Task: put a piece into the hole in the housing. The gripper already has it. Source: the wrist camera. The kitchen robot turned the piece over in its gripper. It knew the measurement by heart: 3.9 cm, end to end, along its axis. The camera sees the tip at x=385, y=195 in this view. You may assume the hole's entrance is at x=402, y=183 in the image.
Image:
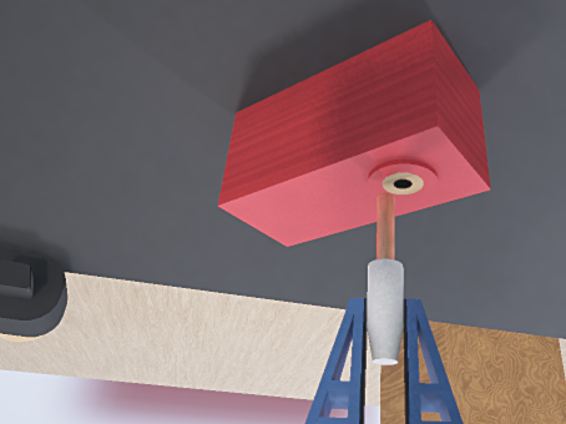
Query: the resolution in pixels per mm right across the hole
4.2

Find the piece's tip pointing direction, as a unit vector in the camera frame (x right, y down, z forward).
[0.04, -0.85, 0.52]

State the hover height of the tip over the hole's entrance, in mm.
3 mm

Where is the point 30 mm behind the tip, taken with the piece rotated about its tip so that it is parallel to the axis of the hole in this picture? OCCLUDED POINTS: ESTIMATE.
x=385, y=319

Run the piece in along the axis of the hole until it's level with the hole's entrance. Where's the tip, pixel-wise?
x=385, y=185

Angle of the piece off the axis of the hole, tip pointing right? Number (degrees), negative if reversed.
0

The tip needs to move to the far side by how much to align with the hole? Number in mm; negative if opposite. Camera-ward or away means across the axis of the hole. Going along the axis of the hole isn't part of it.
-1

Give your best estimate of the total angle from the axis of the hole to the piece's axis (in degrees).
0 deg
